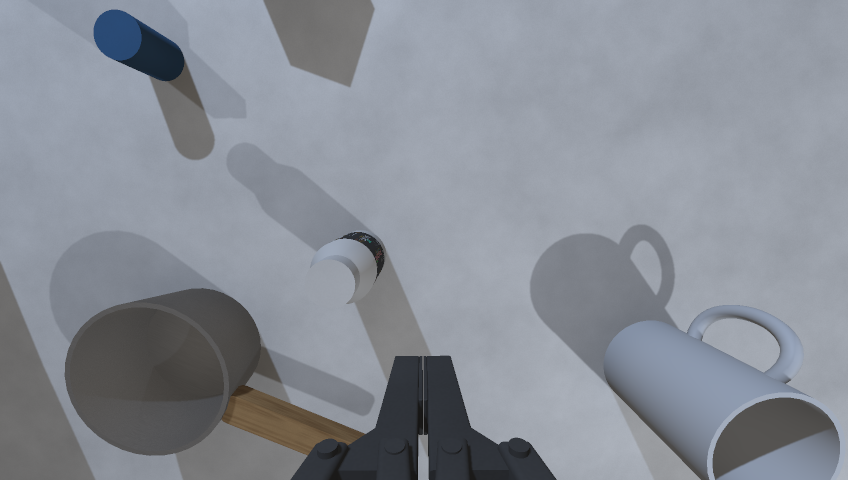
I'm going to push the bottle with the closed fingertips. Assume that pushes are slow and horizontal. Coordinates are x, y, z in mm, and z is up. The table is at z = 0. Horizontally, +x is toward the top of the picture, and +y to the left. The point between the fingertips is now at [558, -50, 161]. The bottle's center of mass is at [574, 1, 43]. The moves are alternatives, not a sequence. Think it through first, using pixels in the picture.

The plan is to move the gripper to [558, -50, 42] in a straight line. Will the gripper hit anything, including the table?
Path of the gripper's tip: [423, 370] to [422, 286]
Height above the table: 161 mm to 42 mm
Nothing is in the way.
Answer: No

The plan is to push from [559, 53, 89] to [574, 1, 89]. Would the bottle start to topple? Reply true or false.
Center of mass: [350, 265]
Path: [247, 304] to [335, 280]
The push is 89 mm up, and the edge of the base is 21 mm past the center of mass.
Tipping takes table friction over about 0.2, and most tables have more.
Answer: true

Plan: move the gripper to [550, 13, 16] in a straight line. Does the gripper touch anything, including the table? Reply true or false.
Path of the gripper's tip: [423, 370] to [344, 287]
Height above the table: 161 mm to 16 mm
After 91 mm, a finger hits the bottle at [348, 299].
Answer: true
